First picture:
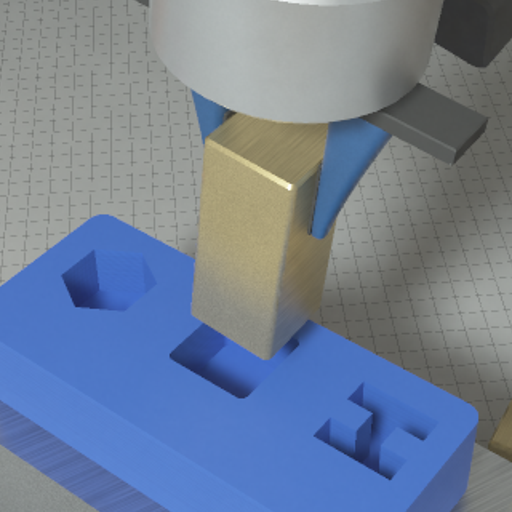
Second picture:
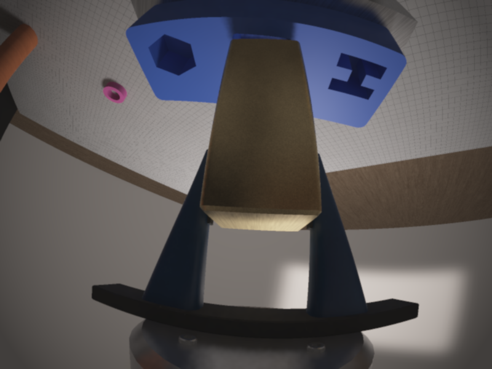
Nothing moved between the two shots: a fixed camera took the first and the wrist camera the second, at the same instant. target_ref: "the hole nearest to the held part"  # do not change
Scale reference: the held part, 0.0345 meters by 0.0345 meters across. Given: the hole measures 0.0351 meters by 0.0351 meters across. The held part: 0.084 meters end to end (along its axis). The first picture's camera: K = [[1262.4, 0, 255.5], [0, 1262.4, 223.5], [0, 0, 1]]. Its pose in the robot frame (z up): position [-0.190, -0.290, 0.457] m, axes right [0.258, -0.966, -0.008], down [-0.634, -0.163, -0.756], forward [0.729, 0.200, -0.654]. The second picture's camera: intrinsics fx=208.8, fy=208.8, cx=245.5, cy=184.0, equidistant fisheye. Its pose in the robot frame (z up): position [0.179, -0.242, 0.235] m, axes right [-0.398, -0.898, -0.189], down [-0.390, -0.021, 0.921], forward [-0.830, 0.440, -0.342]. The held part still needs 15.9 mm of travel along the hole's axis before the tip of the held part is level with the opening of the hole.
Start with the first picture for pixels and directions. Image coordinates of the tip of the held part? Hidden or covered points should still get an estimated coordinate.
[255, 310]
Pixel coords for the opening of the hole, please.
[234, 349]
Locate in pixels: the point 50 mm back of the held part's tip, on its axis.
[269, 211]
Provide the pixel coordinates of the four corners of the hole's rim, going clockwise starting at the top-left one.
[166, 356], [226, 301], [302, 342], [243, 401]
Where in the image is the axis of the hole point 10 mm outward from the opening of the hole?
[234, 330]
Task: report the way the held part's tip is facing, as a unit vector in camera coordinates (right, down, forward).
[-0.09, 0.70, 0.71]
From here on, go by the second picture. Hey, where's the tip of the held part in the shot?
[264, 64]
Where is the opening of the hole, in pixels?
[261, 58]
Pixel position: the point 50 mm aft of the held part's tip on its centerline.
[263, 139]
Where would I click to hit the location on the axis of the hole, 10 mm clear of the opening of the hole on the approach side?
[259, 68]
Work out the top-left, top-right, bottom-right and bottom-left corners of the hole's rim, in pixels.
[231, 33], [293, 39], [286, 83], [235, 76]
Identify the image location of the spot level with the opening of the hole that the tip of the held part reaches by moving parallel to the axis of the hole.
[268, 49]
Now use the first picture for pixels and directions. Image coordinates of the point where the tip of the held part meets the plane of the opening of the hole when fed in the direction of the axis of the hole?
[256, 341]
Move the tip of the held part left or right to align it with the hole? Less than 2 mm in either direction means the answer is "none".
Left
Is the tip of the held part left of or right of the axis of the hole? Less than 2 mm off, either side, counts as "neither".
Right
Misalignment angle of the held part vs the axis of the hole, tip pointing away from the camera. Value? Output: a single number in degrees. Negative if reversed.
5
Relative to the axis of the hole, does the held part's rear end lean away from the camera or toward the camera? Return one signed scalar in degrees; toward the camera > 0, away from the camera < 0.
5
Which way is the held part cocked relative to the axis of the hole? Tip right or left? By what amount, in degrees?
Left, 5°
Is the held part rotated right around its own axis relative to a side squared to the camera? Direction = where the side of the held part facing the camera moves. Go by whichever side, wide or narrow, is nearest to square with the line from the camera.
No
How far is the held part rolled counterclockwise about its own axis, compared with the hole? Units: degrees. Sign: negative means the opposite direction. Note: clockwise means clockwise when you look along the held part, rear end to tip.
2
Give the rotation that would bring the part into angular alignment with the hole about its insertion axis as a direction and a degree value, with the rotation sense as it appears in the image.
clockwise 2 deg
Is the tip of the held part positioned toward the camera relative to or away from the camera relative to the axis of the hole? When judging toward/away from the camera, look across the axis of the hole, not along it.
Away
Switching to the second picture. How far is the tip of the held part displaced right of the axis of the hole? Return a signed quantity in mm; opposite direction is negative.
2.6
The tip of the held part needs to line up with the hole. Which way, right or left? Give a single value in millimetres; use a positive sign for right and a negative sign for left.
-2.6
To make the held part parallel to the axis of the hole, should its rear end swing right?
No
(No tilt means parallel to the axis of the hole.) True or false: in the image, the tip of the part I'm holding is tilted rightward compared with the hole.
False
